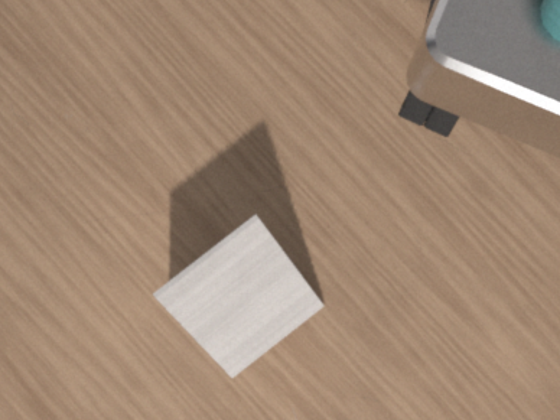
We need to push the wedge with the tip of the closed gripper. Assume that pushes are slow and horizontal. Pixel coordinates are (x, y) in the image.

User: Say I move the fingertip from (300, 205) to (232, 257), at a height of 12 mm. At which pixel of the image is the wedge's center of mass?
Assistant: (234, 287)

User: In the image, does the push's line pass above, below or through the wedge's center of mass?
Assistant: Above it

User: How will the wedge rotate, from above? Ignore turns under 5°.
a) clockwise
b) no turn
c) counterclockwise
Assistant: c
